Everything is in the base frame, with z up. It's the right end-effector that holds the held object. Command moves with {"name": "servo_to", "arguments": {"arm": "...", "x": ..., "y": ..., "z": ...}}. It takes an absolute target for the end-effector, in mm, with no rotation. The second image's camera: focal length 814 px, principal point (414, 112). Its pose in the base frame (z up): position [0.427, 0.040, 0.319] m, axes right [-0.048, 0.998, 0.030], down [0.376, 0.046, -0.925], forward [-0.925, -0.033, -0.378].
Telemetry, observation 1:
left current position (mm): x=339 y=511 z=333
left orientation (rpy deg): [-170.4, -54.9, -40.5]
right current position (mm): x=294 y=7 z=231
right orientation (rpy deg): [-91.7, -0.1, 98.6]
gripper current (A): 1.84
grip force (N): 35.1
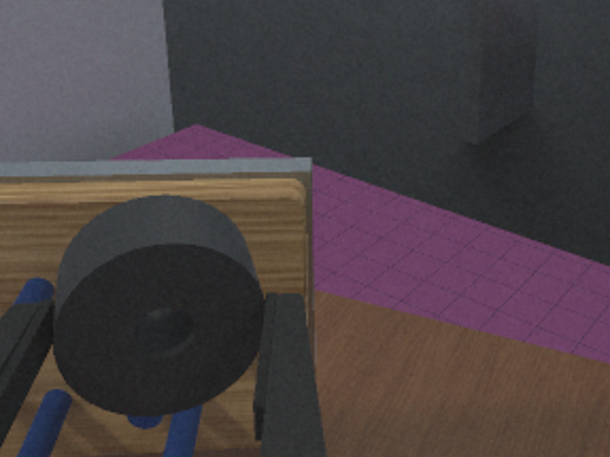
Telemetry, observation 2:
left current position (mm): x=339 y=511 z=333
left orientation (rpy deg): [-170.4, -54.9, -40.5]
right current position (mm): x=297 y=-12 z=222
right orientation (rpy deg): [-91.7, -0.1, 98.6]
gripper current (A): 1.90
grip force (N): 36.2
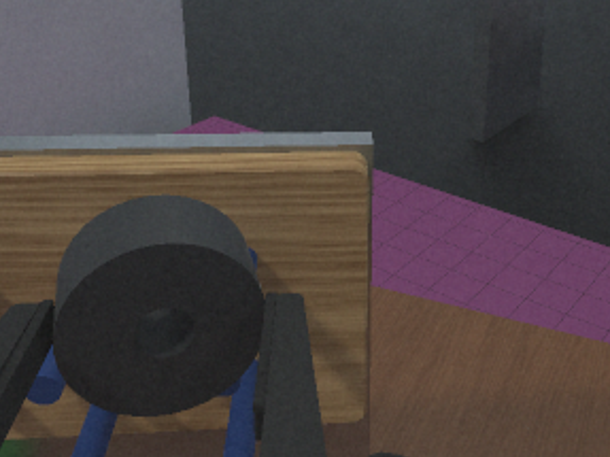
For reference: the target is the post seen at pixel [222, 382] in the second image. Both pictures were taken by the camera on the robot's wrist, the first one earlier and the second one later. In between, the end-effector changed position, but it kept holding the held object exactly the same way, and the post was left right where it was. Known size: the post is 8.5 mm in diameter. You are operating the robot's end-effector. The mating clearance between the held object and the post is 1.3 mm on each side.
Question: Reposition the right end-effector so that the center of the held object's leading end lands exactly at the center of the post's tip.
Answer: {"name": "servo_to", "arguments": {"arm": "right", "x": 285, "y": -4, "z": 185}}
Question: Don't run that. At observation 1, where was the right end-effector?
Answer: x=294 y=7 z=231
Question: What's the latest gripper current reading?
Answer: 1.90 A
